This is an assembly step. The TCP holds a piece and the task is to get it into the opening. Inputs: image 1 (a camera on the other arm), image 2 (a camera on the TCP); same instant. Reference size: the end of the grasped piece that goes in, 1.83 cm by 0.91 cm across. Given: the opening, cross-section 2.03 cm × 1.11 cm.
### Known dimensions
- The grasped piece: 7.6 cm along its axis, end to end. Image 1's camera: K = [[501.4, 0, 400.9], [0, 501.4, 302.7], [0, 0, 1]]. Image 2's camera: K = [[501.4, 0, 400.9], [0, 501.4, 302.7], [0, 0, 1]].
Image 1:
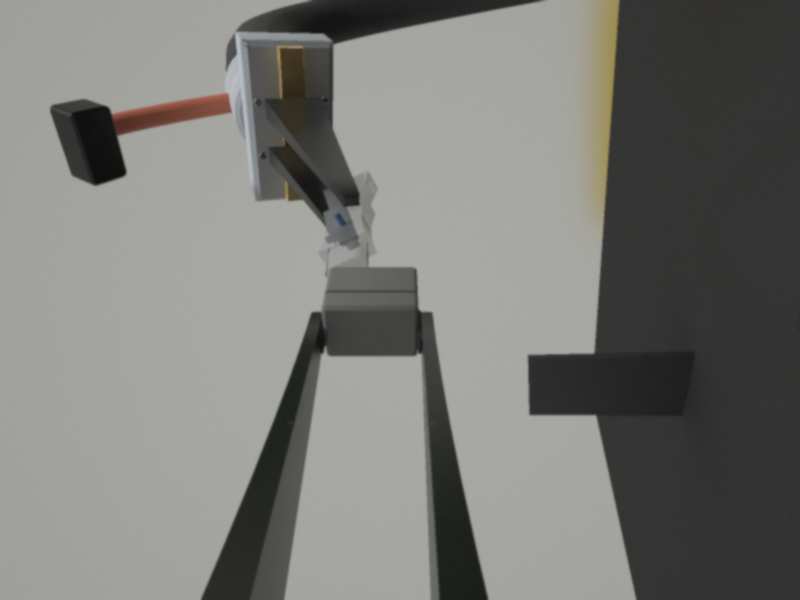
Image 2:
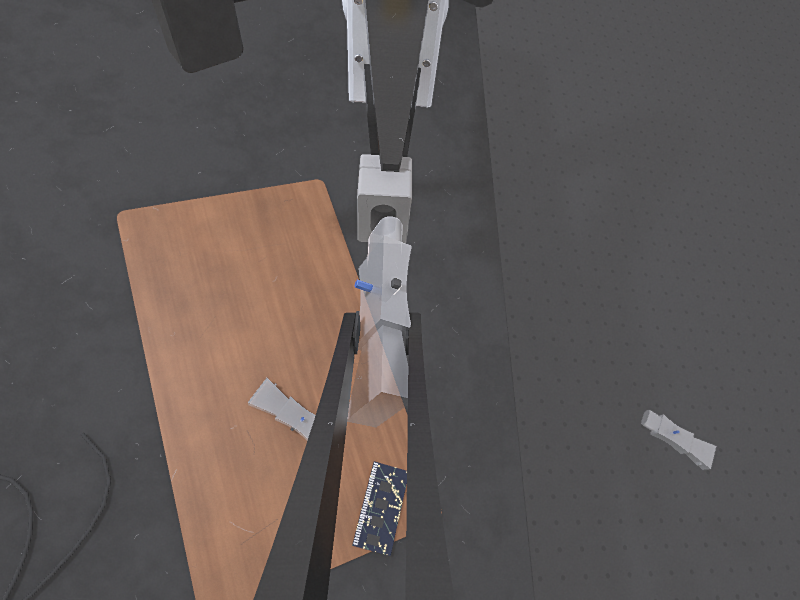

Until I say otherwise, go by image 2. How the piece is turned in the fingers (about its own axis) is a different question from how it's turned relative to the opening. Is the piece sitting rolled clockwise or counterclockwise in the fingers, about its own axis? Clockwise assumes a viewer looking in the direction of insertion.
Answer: Clockwise
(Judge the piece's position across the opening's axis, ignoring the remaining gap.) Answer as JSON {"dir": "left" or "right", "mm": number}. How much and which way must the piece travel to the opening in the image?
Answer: {"dir": "left", "mm": 1}
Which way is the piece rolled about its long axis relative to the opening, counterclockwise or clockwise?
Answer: Clockwise
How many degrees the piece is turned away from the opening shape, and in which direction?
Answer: 25° clockwise
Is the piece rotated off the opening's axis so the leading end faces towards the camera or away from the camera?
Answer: Away
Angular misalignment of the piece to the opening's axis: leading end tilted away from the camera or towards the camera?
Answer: Away
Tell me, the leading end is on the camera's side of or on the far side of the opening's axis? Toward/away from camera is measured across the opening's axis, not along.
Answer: Camera's side
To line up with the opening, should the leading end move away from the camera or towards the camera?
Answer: Away
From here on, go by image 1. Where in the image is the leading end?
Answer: (346,271)
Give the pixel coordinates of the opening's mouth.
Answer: (374,291)
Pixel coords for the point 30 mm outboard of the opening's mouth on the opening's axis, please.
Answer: (377,249)
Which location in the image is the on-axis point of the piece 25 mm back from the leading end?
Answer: (348,239)
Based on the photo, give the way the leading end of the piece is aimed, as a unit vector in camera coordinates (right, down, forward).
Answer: [0.06, 0.60, -0.80]
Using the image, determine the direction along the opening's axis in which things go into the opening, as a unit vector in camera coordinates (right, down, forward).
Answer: [0.00, 0.60, -0.80]
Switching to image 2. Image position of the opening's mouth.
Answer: (383,220)
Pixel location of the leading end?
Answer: (385,230)
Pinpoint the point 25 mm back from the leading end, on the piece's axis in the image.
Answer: (383,281)
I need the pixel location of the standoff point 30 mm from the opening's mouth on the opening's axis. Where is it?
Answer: (380,278)
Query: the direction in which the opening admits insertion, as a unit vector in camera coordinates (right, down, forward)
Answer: [0.01, -0.85, 0.52]
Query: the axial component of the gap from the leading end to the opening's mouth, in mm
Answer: 15
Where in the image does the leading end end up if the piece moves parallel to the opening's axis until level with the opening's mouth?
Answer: (386,202)
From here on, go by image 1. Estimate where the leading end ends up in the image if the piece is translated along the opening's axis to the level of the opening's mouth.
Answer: (343,293)
